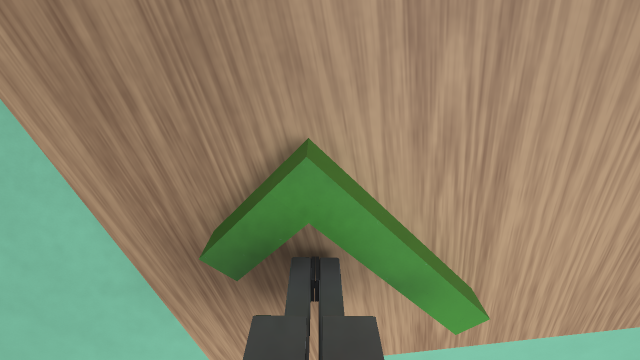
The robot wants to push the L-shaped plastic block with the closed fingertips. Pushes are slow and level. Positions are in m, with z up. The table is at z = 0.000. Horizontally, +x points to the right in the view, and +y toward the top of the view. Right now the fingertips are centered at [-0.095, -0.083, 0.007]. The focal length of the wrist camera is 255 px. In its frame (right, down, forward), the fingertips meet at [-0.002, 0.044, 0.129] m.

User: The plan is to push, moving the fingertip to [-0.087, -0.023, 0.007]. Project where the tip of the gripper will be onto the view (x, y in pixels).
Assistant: [333, 159]

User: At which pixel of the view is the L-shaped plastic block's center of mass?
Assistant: [358, 245]

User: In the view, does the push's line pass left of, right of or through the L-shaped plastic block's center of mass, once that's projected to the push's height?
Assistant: Left of it

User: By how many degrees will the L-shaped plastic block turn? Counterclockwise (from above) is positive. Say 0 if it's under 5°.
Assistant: -27

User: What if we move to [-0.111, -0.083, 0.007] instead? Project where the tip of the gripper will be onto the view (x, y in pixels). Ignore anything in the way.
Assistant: [282, 267]
